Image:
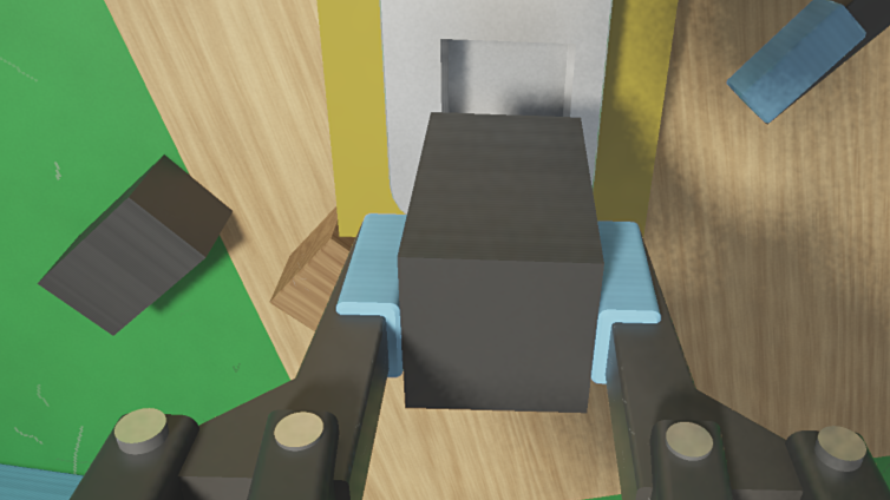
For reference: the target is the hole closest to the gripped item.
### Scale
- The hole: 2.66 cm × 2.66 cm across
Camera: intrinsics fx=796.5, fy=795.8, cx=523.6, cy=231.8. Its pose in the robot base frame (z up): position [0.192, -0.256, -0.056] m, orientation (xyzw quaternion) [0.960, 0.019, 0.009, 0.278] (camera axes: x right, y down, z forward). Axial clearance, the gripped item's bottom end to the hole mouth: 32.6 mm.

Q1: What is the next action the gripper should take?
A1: It's lined up and straight, so slide it straight in.
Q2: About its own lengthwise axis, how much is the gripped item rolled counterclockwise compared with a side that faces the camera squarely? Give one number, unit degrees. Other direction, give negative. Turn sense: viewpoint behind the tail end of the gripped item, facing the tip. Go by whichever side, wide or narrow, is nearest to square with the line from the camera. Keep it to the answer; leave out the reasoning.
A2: 0
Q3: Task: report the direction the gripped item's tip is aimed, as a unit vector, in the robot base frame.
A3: [0.00, 0.00, -1.00]
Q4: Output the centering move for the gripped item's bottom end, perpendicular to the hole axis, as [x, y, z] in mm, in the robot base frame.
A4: [0.0, 0.0, 0.0]
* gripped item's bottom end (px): [503, 180]
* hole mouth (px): [506, 104]
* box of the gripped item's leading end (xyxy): [430, 111, 580, 242]
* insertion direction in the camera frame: [-0.01, -0.53, 0.85]
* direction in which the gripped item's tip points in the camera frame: [-0.01, -0.53, 0.85]
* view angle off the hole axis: 23°
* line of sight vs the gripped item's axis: 29°
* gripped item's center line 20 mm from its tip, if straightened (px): [501, 245]
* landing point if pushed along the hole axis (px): [506, 104]
